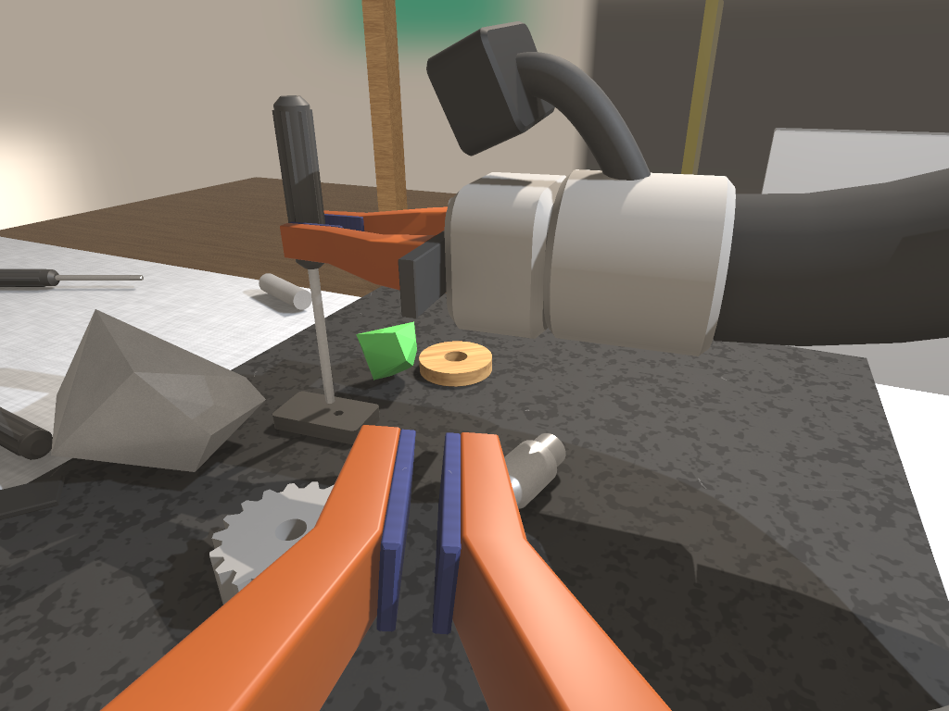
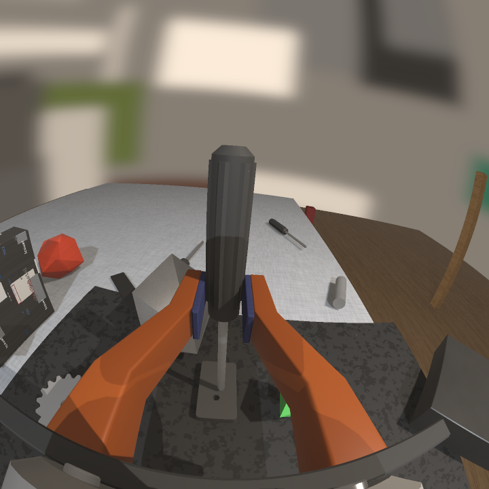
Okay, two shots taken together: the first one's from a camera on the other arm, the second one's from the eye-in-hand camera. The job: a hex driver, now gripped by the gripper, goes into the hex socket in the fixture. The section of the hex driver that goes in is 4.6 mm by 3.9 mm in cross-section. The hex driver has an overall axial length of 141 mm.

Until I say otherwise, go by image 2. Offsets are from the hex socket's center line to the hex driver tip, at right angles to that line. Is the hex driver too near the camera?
No
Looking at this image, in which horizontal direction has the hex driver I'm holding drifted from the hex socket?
To the right.
